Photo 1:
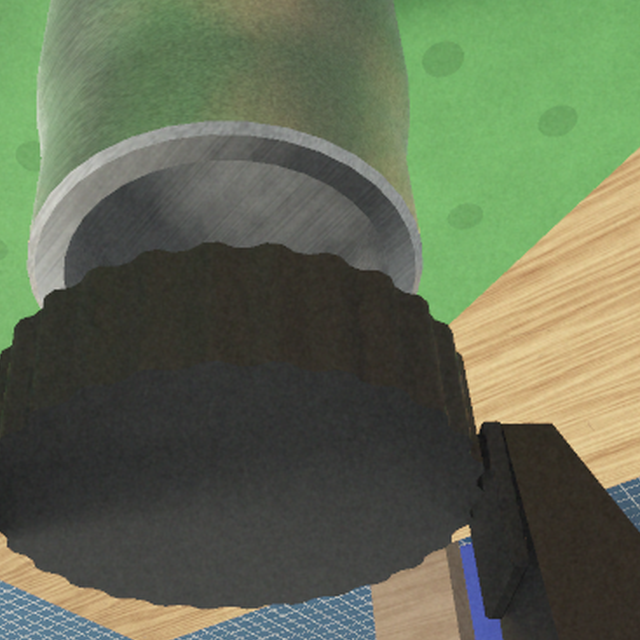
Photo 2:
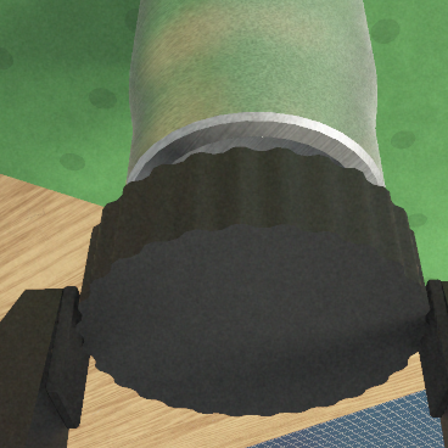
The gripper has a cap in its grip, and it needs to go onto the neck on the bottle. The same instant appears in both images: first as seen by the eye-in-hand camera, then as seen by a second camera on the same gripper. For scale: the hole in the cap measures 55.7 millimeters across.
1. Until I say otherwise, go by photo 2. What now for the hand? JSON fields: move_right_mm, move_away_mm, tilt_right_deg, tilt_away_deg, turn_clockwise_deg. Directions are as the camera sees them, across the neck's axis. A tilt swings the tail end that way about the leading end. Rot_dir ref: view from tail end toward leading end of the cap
{"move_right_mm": 0.6, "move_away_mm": 4.6, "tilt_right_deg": 0, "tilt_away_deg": 2, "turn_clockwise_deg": 0}
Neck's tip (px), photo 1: (227, 286)
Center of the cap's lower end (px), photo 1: (233, 403)
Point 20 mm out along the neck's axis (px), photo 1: (229, 402)
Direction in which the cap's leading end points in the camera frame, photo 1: [-0.05, -0.81, 0.58]
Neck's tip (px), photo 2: (256, 215)
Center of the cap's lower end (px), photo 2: (254, 266)
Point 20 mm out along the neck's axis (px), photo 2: (258, 294)
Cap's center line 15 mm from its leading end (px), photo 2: (255, 333)
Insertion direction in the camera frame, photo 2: [-0.05, -0.79, 0.61]
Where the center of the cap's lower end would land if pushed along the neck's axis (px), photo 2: (253, 201)
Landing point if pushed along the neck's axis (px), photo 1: (232, 308)
